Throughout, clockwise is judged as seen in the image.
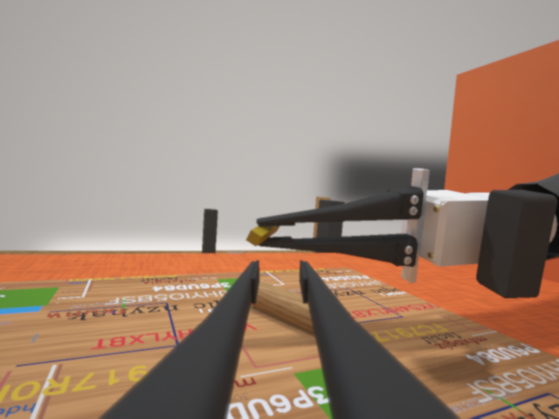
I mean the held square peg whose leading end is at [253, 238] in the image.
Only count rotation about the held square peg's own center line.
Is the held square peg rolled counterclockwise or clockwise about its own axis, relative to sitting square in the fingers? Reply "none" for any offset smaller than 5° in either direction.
Clockwise
